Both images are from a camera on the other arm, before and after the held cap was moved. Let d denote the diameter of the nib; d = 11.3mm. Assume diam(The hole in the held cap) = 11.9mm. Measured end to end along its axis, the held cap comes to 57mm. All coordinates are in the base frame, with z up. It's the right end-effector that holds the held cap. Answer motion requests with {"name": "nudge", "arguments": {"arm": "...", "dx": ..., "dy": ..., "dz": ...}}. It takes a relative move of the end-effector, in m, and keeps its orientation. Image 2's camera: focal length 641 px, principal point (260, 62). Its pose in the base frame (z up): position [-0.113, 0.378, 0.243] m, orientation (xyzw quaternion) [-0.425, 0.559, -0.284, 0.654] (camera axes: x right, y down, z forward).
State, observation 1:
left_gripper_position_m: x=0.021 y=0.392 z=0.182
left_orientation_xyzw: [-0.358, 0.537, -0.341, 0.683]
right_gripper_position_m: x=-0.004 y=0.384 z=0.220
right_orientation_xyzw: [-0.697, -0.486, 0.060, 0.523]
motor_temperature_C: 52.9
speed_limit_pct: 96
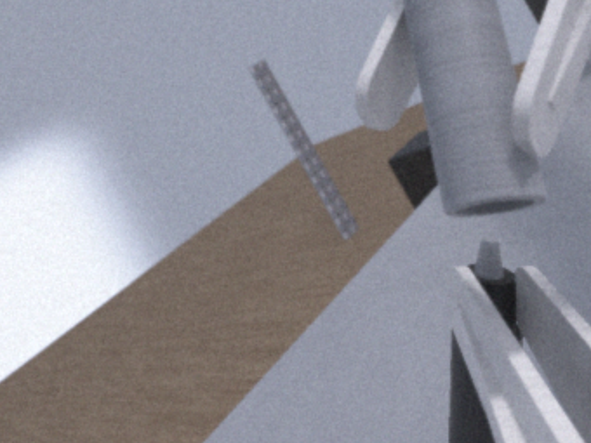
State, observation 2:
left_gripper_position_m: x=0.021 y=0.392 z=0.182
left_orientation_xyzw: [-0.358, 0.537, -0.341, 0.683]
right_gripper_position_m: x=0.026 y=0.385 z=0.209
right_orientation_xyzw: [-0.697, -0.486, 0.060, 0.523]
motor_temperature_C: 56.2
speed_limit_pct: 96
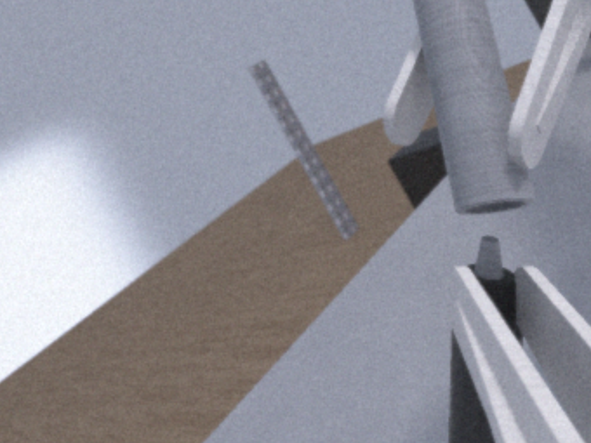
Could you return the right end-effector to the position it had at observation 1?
{"name": "nudge", "arguments": {"arm": "right", "dx": -0.030, "dy": -0.001, "dz": 0.011}}
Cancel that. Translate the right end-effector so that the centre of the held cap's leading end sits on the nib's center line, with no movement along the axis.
{"name": "nudge", "arguments": {"arm": "right", "dx": -0.002, "dy": 0.001, "dz": 0.000}}
